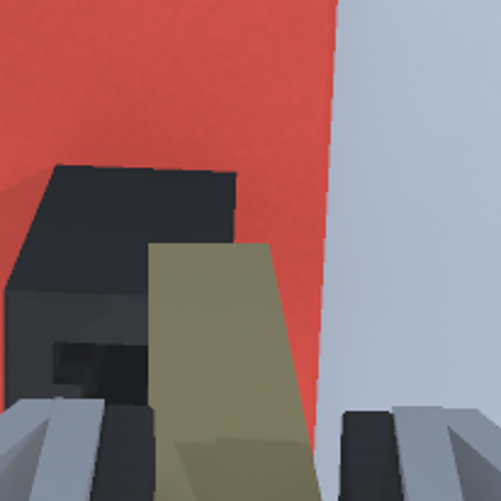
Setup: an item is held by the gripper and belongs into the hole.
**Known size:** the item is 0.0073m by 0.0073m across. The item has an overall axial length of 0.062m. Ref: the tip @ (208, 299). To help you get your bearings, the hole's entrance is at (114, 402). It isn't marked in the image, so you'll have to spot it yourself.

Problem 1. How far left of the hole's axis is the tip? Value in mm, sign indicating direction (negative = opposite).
-5.0

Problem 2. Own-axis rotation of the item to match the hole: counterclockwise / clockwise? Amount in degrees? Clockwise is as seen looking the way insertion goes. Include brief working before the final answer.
Across its tip, its midline runs from (148, 299) to (267, 299)
Matched to the hole, that would run from (148, 298) to (267, 300)
So it's rolled about 1° counterclockwise
So: 1° clockwise

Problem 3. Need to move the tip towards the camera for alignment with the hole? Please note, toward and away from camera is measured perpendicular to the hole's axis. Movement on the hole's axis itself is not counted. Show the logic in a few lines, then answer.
Tip at (208, 299), hole at (114, 402)
Gap along the axis ≈ 7.6 mm
Pushed straight in, it lands at (211, 259)
Its miss has a component of 156.4 px towards the camera
Scale that way ≈ 14.15 px/mm
Offset = 156.4 / 14.15 = 11.1 mm
So: no

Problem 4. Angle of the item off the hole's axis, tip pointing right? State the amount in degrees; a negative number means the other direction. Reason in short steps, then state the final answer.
Tip at (208, 299)
20 mm back along its center line: (220, 438)
If it were straight, that would be at (196, 438)
The difference has a component of 24.5 px right
At about 19.85 px/mm, that's 24.5 / 19.85 = 1.2 mm
Its rear end leans asin(1.2 / 20) = 3° that way, so its tip points left
So: -3
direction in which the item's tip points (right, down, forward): [-0.03, -0.24, 0.97]
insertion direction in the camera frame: [0.03, -0.23, 0.97]
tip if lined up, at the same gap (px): (104, 451)
